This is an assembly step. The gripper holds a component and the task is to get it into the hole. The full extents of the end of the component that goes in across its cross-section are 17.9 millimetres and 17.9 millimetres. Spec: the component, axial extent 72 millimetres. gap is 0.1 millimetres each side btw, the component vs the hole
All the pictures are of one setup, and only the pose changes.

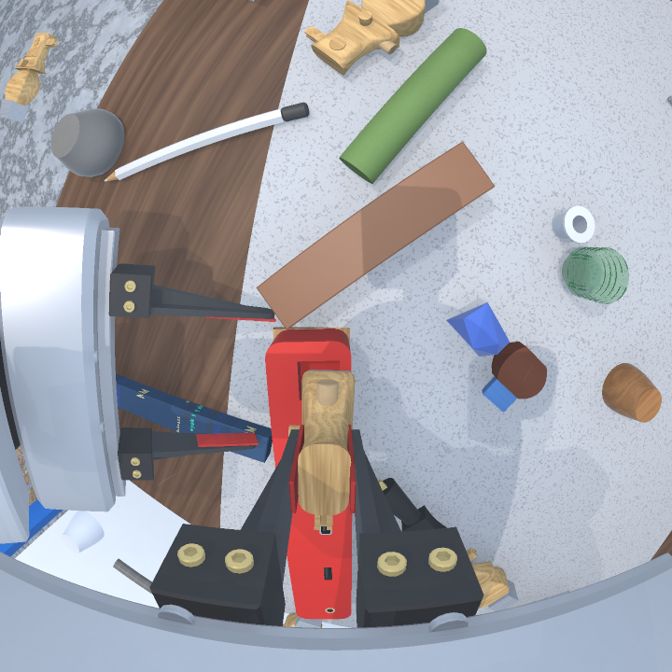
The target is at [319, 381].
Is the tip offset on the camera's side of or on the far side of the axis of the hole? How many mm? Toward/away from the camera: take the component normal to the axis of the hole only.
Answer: 3.3 mm to the far side
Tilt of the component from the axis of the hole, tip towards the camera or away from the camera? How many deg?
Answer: 2° away
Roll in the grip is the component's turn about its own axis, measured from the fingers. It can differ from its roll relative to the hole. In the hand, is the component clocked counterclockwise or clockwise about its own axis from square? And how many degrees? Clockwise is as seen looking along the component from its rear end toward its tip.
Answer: 2° clockwise

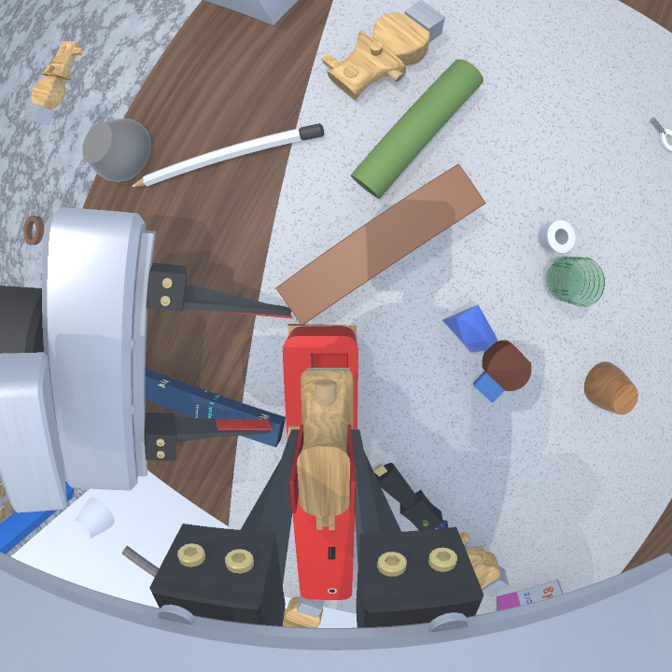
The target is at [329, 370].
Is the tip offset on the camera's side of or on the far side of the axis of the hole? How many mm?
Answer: 0.0 mm
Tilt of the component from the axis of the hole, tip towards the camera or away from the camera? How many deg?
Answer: 0°
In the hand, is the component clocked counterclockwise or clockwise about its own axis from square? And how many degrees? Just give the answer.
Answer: 0°

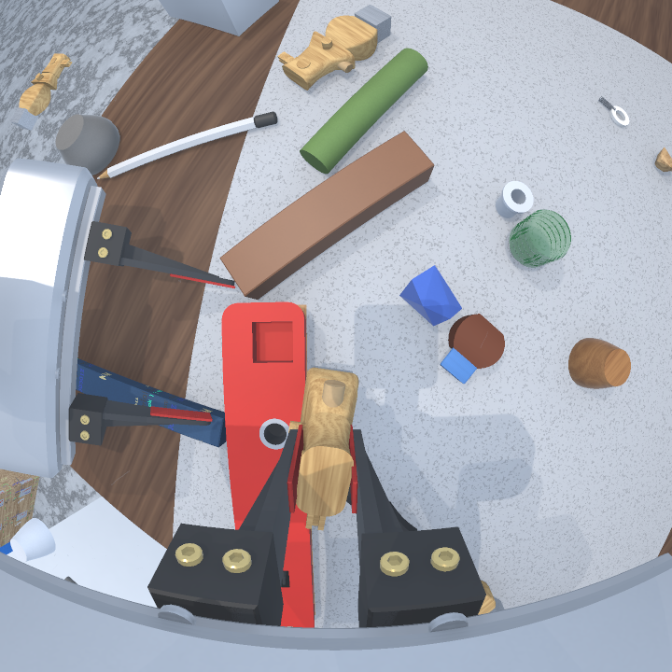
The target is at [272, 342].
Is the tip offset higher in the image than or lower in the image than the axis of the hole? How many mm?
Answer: 19.4 mm lower
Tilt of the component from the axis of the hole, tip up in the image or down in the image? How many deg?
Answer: 11° up
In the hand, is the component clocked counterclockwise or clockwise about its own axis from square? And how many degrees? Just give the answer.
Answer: 9° clockwise

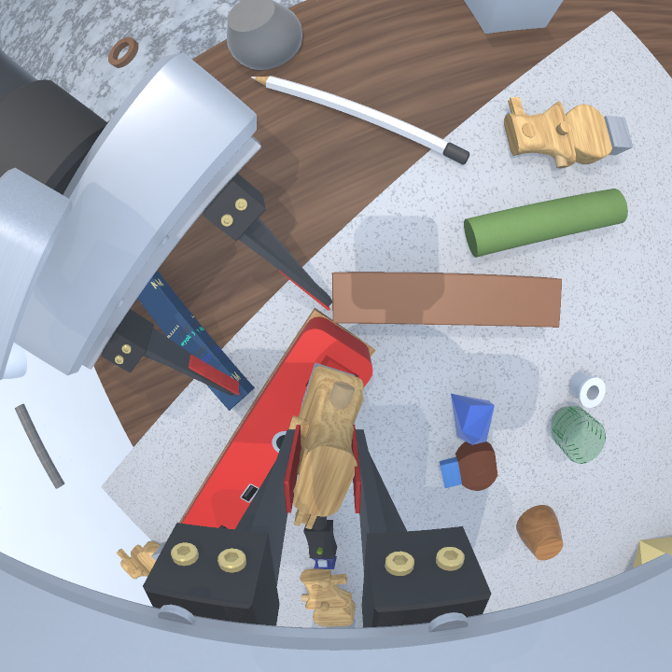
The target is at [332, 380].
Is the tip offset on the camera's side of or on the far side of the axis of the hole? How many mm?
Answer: 1.0 mm to the camera's side
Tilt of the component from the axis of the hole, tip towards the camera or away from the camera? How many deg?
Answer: 3° away
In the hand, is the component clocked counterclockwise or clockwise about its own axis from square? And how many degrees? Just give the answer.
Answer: 19° clockwise

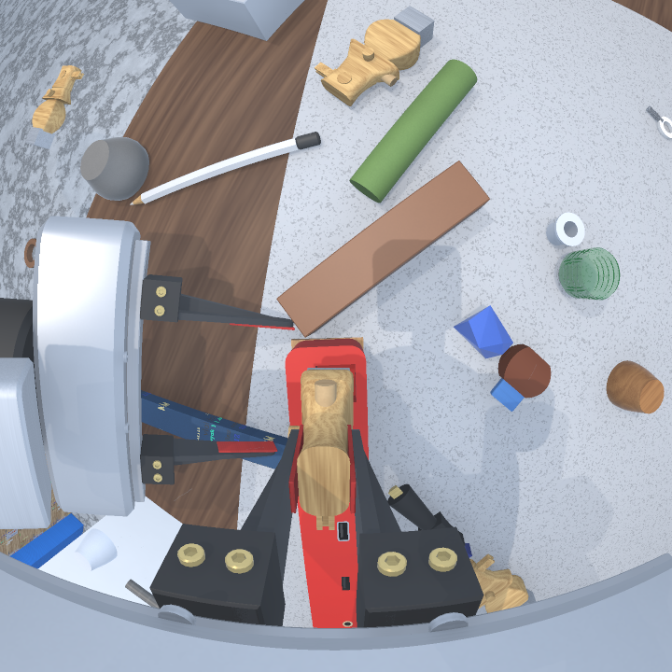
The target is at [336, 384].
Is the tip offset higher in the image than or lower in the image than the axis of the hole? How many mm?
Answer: 1.2 mm higher
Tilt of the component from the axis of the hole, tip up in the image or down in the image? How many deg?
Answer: 5° up
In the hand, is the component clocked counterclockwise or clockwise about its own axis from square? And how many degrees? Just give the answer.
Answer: 0°

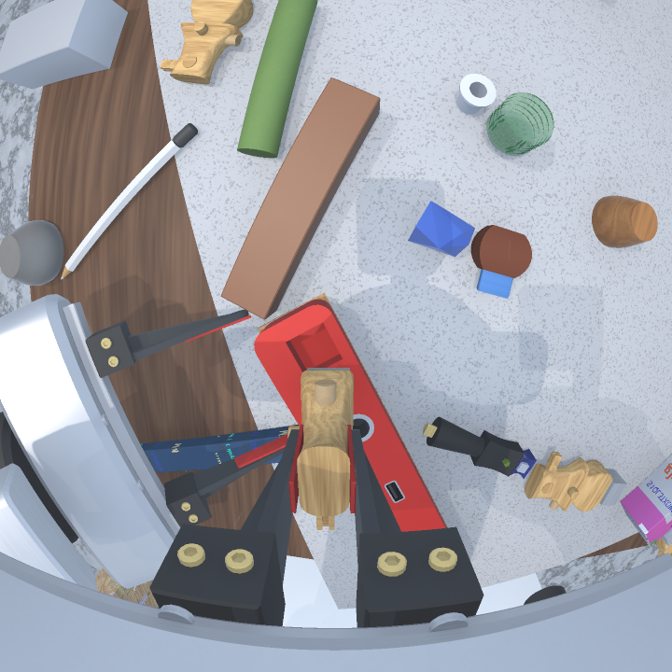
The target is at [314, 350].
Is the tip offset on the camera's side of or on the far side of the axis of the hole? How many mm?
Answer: 15.8 mm to the far side
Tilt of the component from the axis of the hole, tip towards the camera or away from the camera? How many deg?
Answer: 1° towards
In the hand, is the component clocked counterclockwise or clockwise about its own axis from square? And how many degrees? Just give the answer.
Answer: 0°

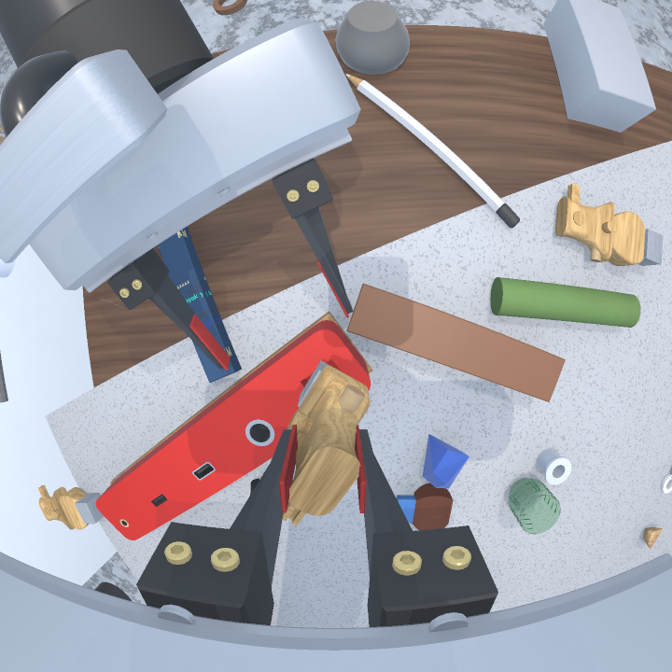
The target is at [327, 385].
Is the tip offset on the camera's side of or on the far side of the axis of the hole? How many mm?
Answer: 2.3 mm to the camera's side
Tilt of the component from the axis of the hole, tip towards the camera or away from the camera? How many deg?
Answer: 0°
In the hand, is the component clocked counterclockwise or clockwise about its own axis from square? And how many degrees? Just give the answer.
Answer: 31° clockwise

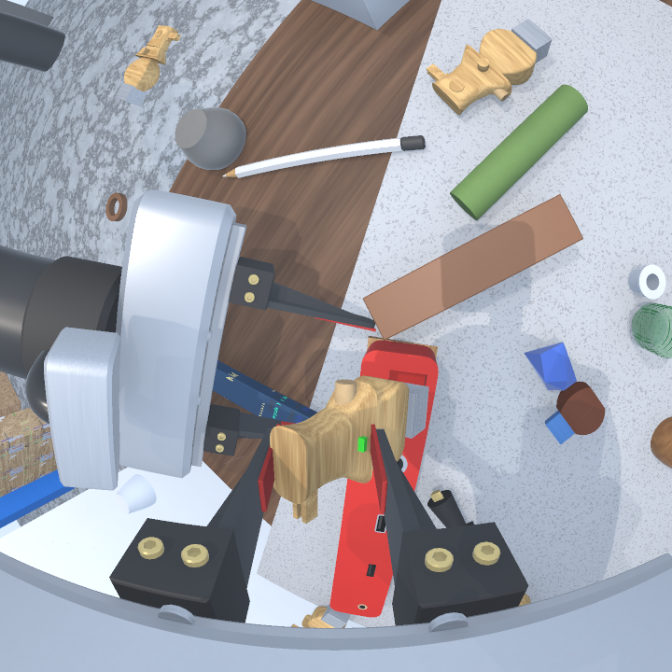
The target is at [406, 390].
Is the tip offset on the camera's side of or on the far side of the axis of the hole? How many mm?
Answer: 2.2 mm to the camera's side
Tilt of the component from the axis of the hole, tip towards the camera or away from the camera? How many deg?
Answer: 4° away
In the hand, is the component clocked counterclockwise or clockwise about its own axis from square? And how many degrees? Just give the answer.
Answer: 2° clockwise
